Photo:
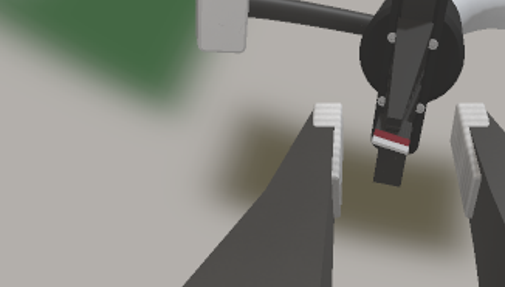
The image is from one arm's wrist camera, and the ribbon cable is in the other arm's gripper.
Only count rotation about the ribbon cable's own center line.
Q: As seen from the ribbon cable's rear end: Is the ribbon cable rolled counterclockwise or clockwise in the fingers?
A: counterclockwise

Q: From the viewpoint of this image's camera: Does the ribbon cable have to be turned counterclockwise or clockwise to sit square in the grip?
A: counterclockwise
